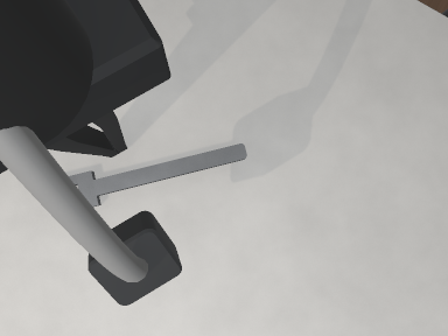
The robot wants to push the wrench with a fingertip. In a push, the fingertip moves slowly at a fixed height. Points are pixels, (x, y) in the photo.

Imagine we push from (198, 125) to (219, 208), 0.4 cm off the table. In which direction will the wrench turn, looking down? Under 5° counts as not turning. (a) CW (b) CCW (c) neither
a
